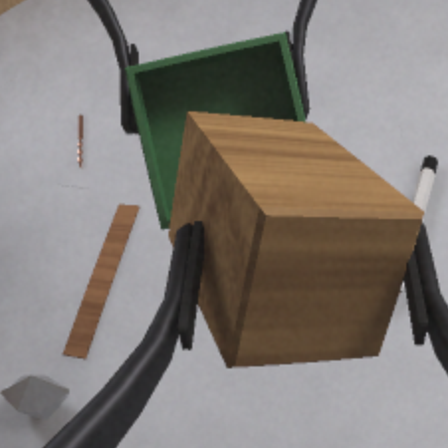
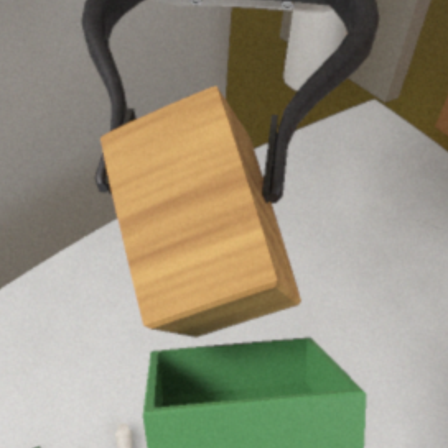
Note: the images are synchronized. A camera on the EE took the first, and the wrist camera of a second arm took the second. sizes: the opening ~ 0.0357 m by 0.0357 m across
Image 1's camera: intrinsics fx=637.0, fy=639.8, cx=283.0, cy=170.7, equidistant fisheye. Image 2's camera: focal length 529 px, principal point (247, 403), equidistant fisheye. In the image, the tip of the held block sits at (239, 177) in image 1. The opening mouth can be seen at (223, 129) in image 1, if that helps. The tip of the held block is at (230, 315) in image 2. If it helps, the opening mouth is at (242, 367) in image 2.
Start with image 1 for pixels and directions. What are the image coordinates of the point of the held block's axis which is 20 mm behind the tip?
(269, 217)
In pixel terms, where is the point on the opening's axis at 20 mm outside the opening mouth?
(225, 125)
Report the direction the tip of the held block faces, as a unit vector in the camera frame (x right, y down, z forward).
[-0.35, -0.37, 0.86]
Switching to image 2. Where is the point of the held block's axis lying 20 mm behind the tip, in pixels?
(207, 234)
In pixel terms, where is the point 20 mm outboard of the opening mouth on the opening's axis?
(237, 271)
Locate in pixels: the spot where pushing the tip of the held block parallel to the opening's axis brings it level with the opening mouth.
(232, 352)
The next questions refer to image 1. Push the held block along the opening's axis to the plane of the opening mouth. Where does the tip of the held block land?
(237, 176)
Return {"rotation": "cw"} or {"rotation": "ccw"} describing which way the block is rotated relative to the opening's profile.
{"rotation": "cw"}
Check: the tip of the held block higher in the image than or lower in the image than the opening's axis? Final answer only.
Lower
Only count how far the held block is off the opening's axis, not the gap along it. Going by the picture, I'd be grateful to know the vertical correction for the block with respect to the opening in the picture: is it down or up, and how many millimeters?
Up, 11.1 mm
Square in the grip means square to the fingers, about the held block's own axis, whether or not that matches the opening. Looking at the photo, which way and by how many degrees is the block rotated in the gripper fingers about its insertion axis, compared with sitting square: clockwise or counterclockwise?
clockwise, 14.2°
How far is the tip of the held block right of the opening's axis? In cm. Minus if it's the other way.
0.34
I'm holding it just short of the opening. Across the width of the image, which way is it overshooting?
To the right.
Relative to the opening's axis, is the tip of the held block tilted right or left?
Left
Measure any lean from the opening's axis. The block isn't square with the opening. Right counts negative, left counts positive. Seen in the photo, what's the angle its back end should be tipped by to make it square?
14.6°
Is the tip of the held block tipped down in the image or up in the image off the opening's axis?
Up
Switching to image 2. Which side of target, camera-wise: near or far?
Far.
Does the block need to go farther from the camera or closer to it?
Closer to the camera, by 11.5 mm.
